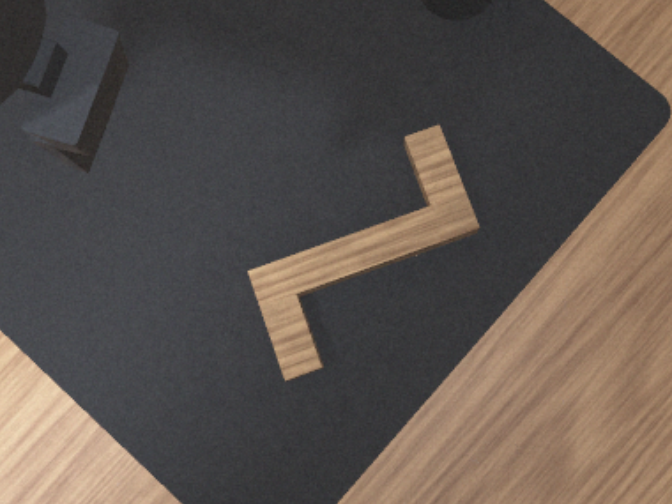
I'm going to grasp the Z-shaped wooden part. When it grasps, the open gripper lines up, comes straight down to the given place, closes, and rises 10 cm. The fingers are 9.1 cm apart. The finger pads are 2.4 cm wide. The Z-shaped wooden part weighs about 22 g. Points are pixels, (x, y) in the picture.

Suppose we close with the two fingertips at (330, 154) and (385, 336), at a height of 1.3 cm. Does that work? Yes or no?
No
